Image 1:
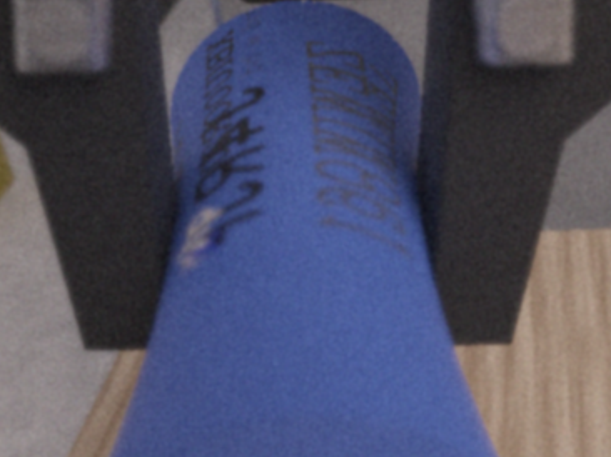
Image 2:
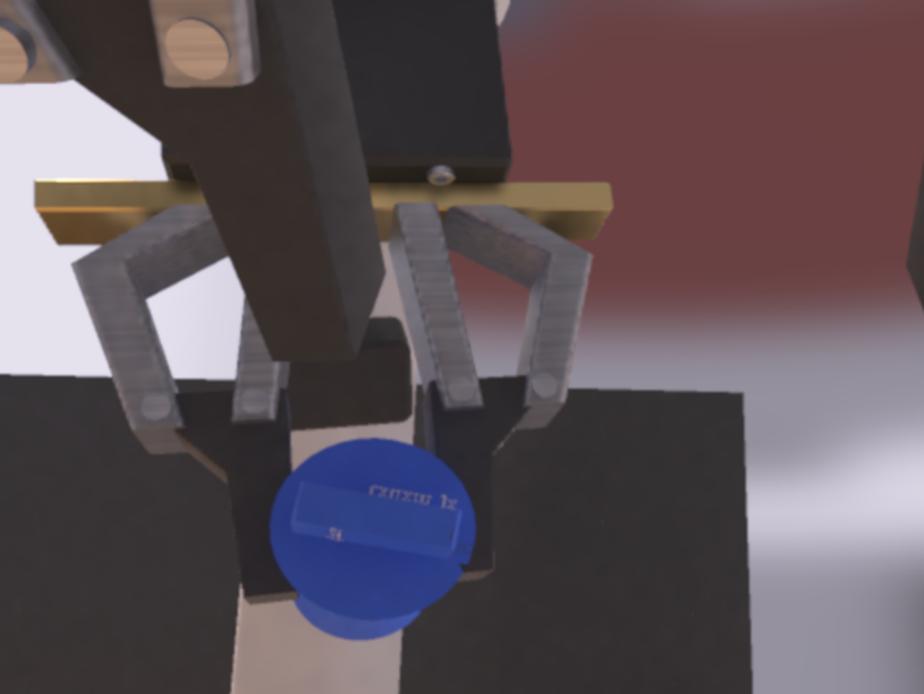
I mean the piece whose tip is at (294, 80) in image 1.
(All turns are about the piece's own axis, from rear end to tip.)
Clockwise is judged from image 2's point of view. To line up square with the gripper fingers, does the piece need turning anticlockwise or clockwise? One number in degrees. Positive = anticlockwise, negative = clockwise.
15.8

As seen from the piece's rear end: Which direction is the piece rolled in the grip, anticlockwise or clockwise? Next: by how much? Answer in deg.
15.8 degrees anticlockwise

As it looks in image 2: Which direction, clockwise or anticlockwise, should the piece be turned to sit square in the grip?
Anticlockwise

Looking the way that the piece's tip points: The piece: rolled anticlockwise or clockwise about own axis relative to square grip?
Anticlockwise
